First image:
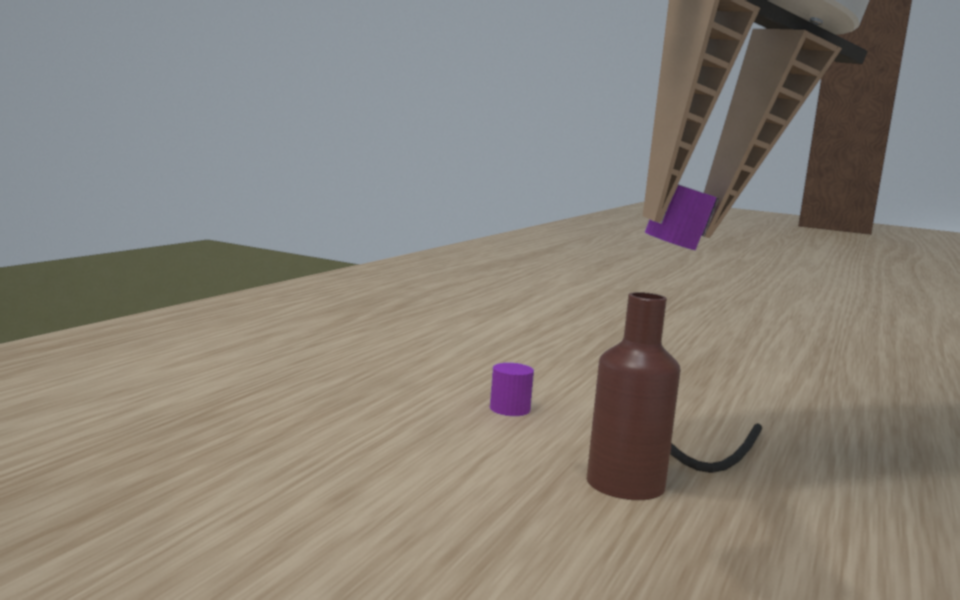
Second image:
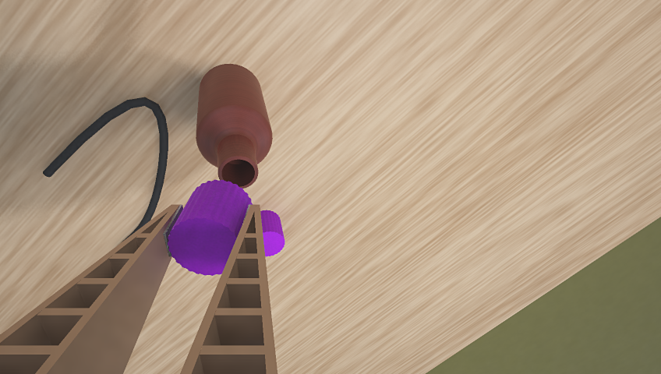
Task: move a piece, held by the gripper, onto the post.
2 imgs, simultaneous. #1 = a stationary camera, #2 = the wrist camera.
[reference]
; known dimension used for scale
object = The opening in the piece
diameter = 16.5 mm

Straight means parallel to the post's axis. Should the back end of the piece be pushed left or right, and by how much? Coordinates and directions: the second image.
Right, 14°
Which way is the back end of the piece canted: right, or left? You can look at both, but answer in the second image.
It's canted left.
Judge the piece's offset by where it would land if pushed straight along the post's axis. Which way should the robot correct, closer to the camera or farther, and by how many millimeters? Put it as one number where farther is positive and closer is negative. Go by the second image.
+1.2 mm
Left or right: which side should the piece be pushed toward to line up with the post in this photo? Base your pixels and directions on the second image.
right
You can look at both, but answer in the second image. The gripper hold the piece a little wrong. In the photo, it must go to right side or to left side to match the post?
Right side
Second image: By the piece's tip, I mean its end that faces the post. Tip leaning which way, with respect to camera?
Away from the camera.
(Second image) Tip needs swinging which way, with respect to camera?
Toward the camera.
